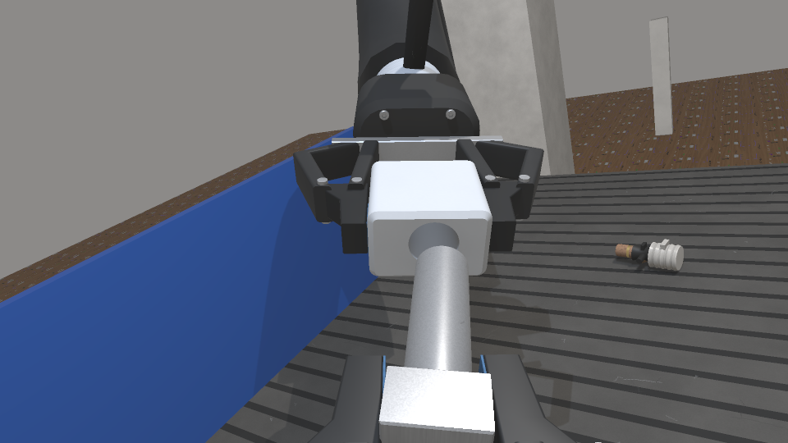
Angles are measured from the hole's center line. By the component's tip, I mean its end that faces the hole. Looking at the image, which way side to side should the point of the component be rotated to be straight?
Left
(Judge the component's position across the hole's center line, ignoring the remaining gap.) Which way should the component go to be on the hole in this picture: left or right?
left
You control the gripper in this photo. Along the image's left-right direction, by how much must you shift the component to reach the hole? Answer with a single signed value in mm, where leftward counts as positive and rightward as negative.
+1.8 mm
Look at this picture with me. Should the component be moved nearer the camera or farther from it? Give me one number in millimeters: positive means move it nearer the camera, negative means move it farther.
+2.0 mm
